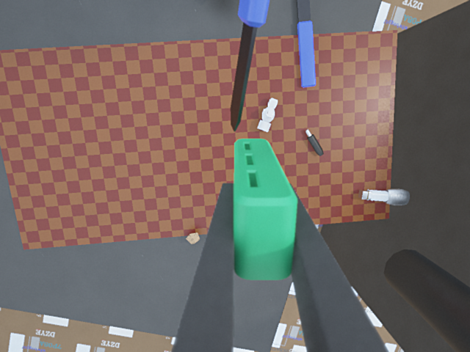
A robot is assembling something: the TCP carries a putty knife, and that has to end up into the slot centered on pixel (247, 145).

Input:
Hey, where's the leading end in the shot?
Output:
(233, 128)

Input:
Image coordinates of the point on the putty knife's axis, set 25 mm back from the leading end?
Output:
(240, 82)

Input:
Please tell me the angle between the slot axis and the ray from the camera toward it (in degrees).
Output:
77

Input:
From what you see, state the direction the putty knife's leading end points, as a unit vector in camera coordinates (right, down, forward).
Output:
[-0.15, 0.82, 0.55]

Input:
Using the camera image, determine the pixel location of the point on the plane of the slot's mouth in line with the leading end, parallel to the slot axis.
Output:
(233, 149)

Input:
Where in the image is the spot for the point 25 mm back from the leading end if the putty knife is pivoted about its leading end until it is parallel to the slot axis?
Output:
(232, 79)

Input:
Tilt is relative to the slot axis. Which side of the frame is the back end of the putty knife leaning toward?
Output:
Right

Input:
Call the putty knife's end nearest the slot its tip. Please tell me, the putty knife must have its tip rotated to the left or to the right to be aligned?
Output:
To the right.

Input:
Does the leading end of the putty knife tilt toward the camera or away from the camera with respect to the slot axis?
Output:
Away

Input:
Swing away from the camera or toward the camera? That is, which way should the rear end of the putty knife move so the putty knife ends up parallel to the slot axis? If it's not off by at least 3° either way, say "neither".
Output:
Away

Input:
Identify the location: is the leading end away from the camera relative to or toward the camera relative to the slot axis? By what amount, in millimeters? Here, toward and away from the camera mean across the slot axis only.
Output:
Can't tell exactly from this view: somewhere between 15.0 mm toward and 4.0 mm toward. A closer look or another angle would help.

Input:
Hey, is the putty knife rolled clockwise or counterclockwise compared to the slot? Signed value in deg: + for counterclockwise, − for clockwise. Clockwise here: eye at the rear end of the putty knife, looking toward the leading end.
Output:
13

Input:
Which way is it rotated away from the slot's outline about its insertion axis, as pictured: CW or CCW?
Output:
CCW

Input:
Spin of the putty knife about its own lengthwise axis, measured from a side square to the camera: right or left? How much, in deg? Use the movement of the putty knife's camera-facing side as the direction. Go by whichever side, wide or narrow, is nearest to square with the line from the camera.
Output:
16° right
